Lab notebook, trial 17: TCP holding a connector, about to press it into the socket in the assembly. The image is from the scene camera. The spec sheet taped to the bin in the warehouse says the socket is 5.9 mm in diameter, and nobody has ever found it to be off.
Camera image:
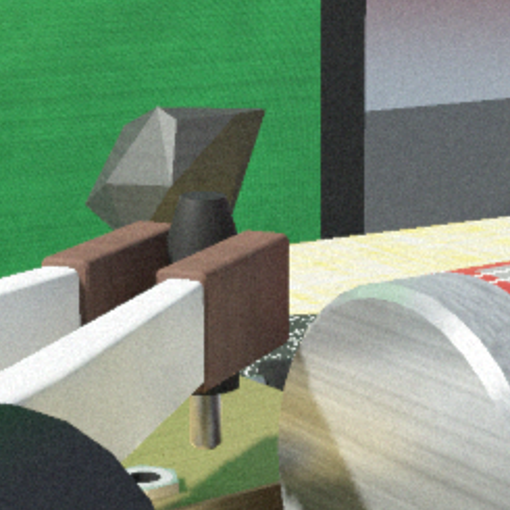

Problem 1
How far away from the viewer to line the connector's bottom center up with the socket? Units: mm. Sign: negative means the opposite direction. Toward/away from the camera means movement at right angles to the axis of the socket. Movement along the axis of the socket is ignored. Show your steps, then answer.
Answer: Bottom at [205, 446], socket at [143, 477]
Gap along the axis ≈ 2.9 mm
Pushed straight in, it lands at [205, 462]
Its miss has a component of 14.1 px away from the viewer
Scale that way ≈ 1.96 px/mm
Offset = 14.1 / 1.96 = 7.2 mm
=> -7.2
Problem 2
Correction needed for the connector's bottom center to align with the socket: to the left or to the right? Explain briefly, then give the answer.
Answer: Bottom at [205, 446], socket at [143, 477]
Gap along the axis ≈ 2.9 mm
Pushed straight in, it lands at [205, 462]
Its miss has a component of 62.2 px to the right
Scale that way ≈ 5.83 px/mm
Offset = 62.2 / 5.83 = 10.7 mm
=> left
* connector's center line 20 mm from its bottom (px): [204, 334]
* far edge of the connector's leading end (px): [205, 442]
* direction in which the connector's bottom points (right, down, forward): [0.02, 0.97, 0.23]
